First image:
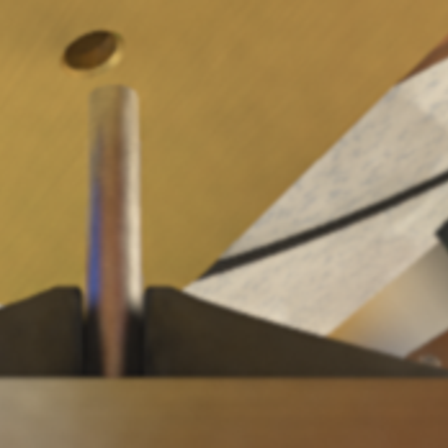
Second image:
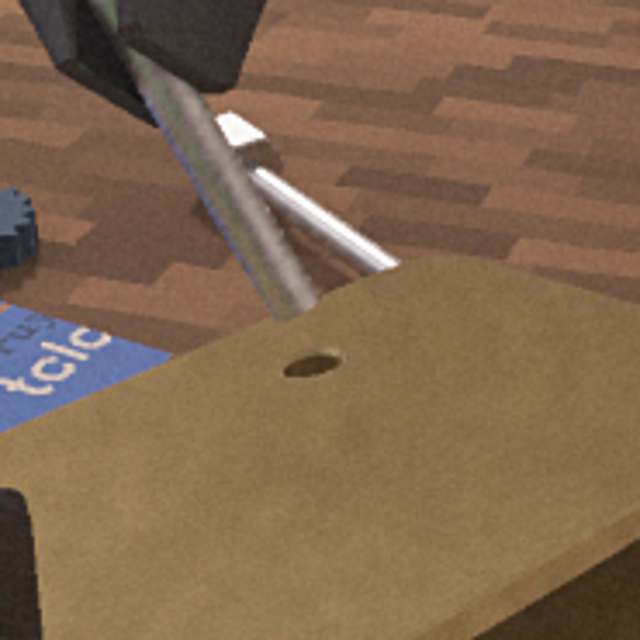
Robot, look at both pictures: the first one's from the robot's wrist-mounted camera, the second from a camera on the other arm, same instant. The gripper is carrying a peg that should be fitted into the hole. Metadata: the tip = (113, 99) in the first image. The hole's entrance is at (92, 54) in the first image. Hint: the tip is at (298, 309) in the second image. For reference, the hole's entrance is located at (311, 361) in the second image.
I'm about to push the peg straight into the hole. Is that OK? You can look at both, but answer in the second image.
Not yet. Swing the peg's rear end 19° to the right and 8° nearer to the camera, pivoting on its tip. Move the peg 0.6 mm further from the camera. Then slide it straight in.
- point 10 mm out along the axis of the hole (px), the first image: (121, 114)
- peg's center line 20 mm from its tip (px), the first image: (113, 246)
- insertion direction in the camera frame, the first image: [-0.35, -0.76, 0.55]
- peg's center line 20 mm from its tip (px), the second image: (212, 163)
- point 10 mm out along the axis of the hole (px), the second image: (295, 284)
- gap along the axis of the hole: 7.1 mm
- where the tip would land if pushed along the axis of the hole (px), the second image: (309, 364)
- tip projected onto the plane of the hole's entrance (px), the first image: (93, 58)
